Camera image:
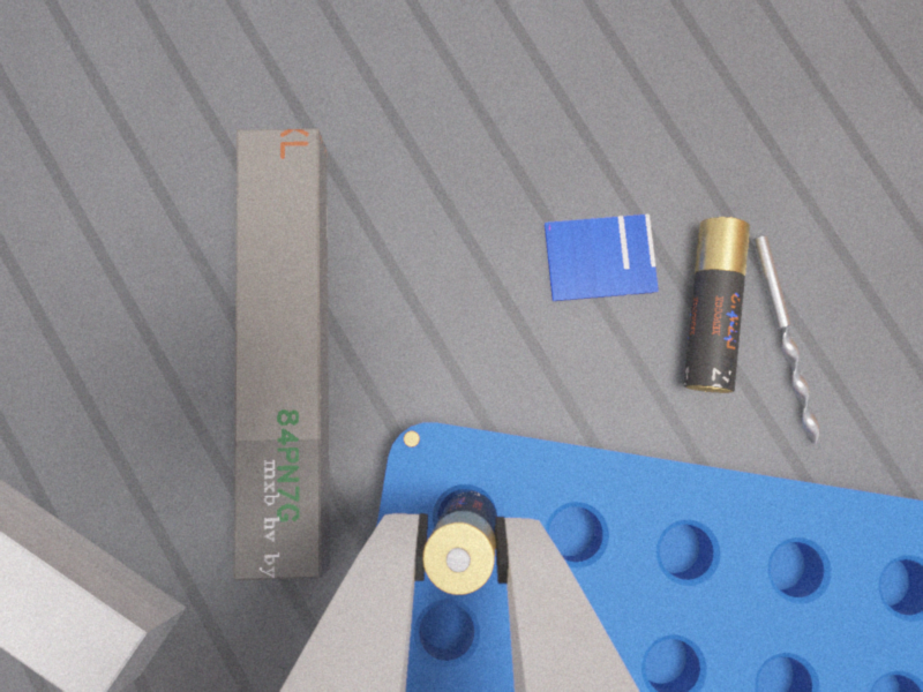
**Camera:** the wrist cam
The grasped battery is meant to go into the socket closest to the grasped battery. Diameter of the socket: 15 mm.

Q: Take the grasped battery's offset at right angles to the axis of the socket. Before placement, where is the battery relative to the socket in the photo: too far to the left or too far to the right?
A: It's too far to the right.
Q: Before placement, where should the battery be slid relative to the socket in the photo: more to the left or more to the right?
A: It should be slid more to the left.
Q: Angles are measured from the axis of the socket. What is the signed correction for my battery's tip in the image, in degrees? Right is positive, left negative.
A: -5°
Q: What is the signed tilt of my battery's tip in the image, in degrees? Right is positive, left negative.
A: 5°
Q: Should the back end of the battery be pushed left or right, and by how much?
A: Right, 5°
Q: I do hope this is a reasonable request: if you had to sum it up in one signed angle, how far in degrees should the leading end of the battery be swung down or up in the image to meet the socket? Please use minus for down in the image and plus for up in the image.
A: -4°
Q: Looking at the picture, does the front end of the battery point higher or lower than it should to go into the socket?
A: higher
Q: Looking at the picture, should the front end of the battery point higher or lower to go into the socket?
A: lower
